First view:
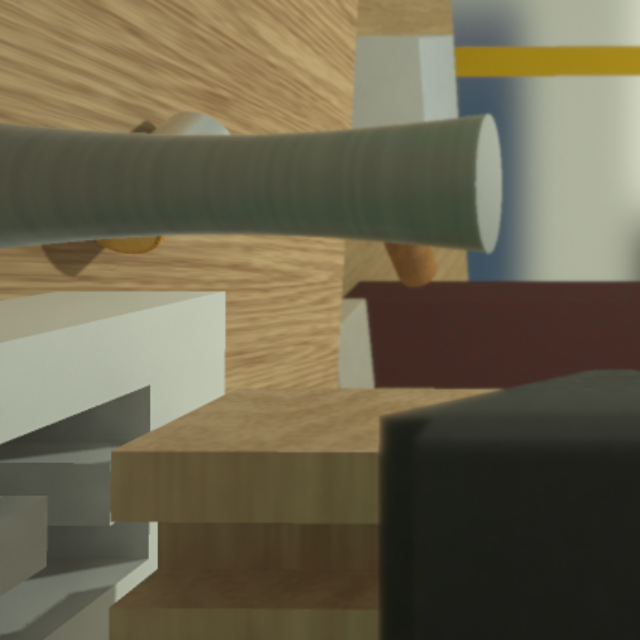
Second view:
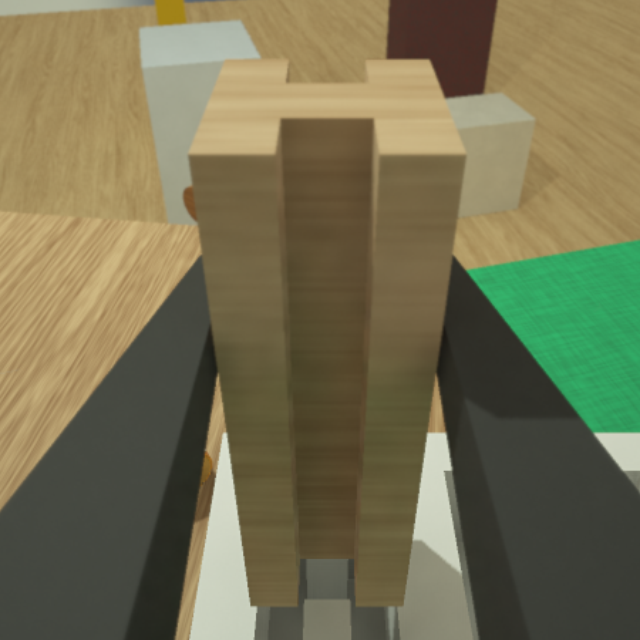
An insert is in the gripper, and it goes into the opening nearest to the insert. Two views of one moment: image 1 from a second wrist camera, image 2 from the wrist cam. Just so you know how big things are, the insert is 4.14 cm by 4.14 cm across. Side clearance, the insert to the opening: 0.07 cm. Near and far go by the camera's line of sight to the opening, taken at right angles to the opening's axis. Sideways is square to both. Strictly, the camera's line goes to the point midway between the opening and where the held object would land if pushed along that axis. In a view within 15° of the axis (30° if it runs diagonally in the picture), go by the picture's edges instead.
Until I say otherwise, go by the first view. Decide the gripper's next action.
It's lined up and straight, so guide it straight in.
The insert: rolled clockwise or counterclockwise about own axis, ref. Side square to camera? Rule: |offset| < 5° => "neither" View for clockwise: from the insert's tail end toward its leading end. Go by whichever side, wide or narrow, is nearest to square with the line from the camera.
Counterclockwise
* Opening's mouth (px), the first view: (80, 511)
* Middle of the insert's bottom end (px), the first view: (182, 512)
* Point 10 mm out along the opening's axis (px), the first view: (126, 511)
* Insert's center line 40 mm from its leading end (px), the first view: (367, 513)
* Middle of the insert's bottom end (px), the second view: (326, 532)
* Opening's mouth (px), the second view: (327, 571)
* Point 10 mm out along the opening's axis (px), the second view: (327, 554)
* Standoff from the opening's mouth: 22 mm
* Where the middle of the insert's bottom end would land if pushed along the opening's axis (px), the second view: (326, 572)
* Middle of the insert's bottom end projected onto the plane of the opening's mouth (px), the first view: (80, 511)
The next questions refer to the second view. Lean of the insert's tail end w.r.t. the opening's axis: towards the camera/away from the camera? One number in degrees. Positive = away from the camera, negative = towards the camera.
0
